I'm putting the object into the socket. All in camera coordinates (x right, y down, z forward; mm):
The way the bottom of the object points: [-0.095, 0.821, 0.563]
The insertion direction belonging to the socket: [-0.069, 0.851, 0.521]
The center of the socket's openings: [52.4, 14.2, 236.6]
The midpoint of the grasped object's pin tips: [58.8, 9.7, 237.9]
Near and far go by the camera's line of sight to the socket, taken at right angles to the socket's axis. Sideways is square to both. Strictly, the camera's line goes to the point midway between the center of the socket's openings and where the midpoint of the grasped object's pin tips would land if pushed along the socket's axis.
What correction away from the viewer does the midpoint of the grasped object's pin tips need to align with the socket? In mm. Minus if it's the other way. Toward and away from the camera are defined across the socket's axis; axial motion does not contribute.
-5.2
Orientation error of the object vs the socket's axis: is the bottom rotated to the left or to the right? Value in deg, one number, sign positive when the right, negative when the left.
-2
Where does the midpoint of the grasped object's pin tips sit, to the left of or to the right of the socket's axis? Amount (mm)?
right, 4.7 mm
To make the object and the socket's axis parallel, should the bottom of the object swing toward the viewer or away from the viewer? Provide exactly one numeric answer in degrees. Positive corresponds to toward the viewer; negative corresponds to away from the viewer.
2
